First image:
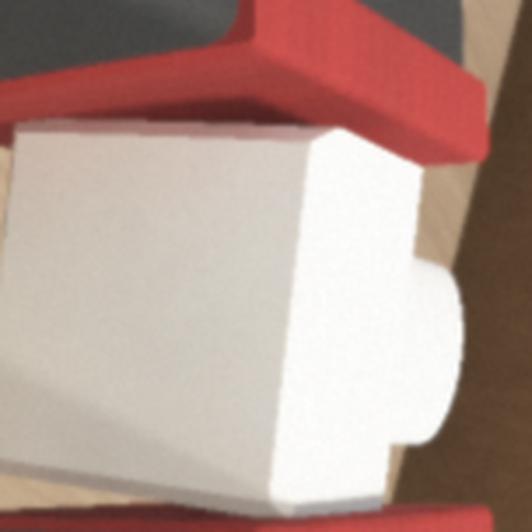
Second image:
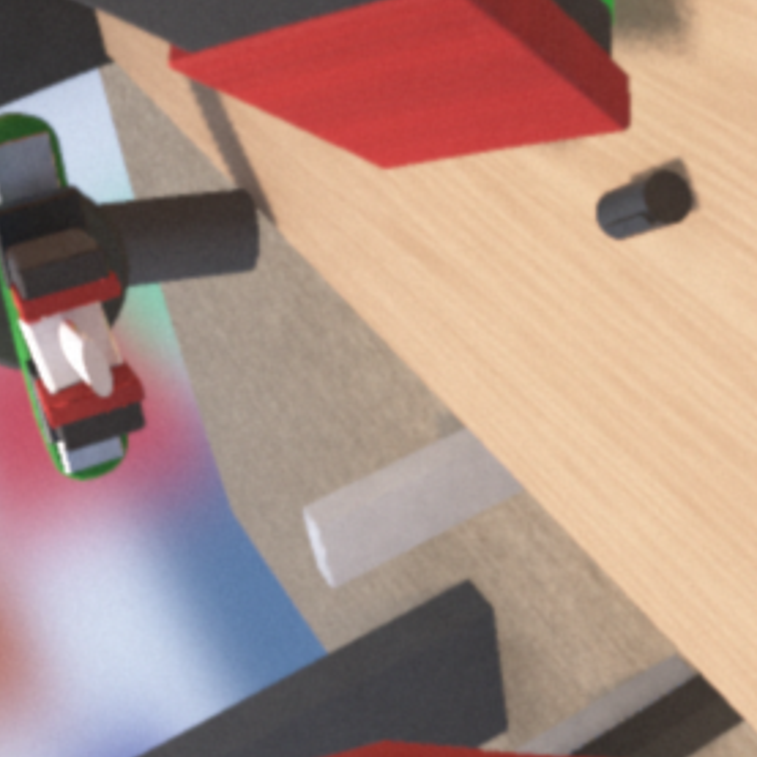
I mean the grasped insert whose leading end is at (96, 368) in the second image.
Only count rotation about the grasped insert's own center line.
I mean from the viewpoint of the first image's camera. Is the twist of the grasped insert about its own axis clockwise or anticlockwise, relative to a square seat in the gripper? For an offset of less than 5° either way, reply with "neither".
Clockwise
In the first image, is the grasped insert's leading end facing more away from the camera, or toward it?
Away
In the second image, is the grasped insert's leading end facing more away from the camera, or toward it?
Toward
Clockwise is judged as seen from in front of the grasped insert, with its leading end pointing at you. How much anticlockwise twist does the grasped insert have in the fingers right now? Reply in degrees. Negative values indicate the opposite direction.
8
